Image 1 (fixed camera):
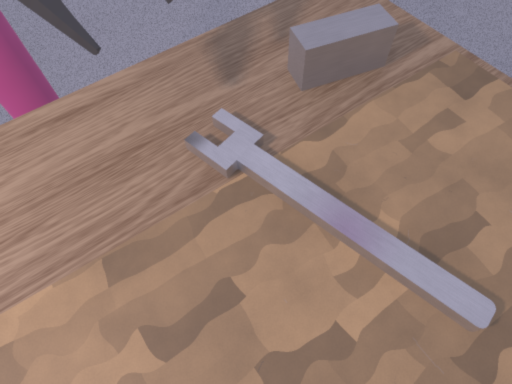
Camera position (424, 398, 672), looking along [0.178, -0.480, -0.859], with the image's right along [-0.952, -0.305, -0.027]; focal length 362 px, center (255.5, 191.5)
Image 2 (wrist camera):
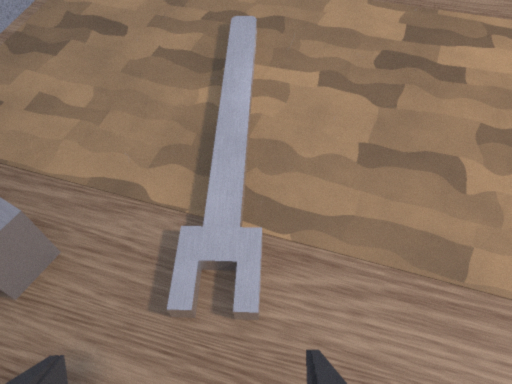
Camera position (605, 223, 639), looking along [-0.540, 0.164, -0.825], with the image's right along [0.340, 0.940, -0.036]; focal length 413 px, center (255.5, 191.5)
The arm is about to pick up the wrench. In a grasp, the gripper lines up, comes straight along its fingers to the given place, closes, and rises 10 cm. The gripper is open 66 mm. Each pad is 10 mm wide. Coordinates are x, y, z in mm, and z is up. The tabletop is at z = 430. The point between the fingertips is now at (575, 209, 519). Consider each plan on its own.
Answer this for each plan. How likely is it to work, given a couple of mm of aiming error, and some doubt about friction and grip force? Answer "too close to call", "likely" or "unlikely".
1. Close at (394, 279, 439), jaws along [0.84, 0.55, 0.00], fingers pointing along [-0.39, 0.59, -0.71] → unlikely
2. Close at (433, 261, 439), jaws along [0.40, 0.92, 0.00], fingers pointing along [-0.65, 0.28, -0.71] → likely
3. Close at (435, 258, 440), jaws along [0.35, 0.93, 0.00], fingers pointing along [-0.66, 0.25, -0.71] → likely
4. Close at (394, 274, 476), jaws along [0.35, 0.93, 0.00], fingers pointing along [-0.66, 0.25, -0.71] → unlikely
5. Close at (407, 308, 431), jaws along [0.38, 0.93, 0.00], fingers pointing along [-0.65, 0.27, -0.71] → unlikely
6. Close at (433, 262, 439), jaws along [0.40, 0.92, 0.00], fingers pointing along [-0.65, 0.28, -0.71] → likely
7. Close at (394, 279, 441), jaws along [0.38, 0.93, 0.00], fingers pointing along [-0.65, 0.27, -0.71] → too close to call
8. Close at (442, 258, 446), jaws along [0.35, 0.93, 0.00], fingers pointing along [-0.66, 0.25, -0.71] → unlikely
